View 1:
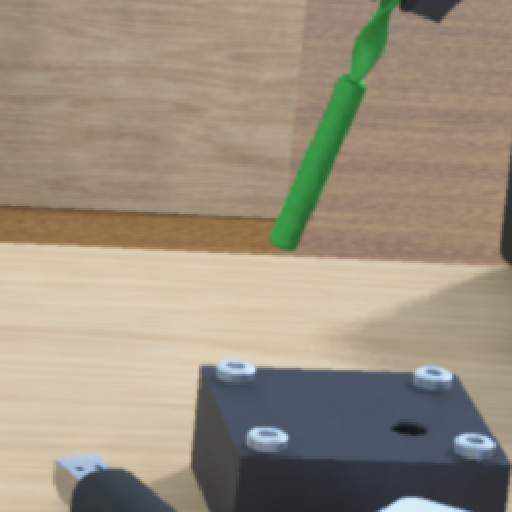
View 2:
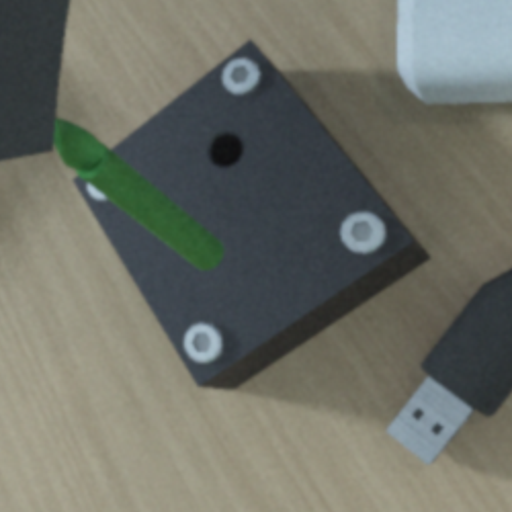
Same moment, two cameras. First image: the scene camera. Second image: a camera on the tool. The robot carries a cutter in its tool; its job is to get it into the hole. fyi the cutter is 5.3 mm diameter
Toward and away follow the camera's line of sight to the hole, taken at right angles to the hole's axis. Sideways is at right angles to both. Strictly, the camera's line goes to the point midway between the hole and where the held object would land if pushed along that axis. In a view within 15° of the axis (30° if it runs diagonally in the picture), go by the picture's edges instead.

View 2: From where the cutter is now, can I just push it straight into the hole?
No. Tilt the cutter's rear end 7 deg toward the bottom of the picture and 16 deg toward the viewer, pivoting on its leading end. Shift the cutter 16.4 mm toward the top of the picture and 19.5 mm away from the viewer. Then push it straight in.
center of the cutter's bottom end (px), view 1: [281, 245]
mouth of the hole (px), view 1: [409, 428]
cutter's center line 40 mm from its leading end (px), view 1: [372, 36]
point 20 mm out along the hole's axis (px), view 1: [421, 320]
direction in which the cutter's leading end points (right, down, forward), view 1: [-0.38, 0.89, 0.24]
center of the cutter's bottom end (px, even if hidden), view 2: [209, 255]
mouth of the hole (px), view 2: [225, 149]
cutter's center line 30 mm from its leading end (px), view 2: [98, 165]
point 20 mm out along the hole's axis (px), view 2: [186, 121]
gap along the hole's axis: 30.2 mm
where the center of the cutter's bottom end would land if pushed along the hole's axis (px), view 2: [268, 280]
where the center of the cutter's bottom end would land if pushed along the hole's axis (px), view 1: [264, 408]
